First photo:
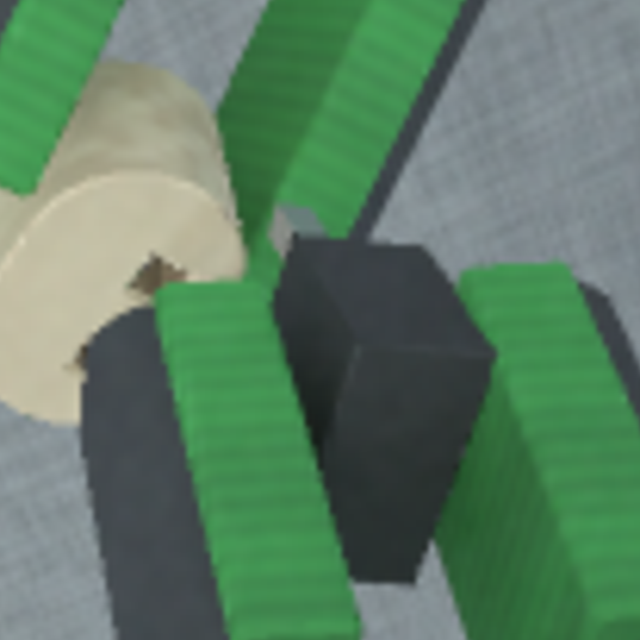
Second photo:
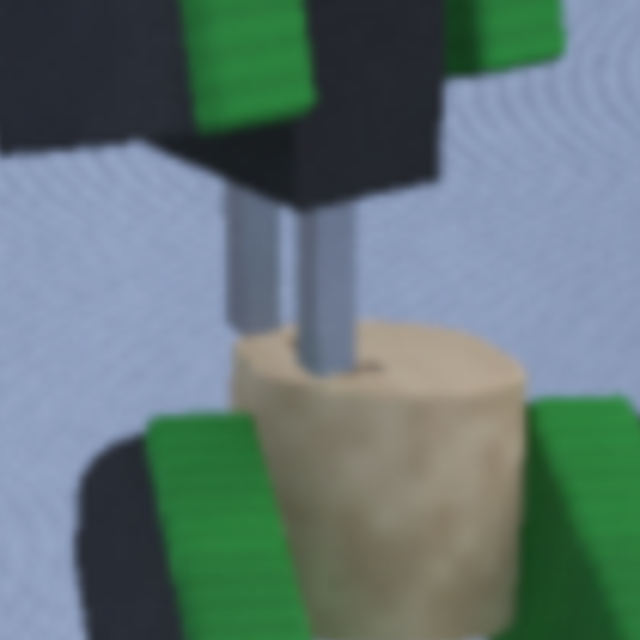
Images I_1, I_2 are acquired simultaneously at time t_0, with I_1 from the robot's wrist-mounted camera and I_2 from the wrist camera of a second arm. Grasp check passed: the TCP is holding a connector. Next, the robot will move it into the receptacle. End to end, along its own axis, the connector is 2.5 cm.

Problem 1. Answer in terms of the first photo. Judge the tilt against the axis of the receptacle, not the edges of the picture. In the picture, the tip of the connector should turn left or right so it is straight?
right
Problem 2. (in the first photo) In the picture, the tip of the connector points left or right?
left
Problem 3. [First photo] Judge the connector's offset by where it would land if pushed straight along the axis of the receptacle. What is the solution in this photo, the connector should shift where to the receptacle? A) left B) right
A
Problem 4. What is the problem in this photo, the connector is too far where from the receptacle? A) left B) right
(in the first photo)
B
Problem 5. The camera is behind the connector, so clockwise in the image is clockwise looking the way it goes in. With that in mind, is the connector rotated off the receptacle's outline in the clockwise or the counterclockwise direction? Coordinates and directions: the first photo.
It's rotated off in the counterclockwise direction.
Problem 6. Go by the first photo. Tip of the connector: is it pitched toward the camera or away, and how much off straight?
Away, 4°
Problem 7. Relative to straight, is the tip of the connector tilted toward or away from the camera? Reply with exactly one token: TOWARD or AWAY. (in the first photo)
AWAY
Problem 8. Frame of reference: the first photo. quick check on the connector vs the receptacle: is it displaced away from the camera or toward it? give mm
toward the camera, 4.0 mm
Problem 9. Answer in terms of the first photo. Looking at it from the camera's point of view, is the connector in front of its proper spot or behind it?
front
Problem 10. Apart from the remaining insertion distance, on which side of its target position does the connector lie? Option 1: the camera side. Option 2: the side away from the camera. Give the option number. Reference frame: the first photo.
1
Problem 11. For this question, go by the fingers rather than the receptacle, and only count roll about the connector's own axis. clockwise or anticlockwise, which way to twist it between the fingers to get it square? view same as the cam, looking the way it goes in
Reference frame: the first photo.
anticlockwise
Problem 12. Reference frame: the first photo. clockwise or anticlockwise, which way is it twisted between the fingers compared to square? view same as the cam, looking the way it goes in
clockwise
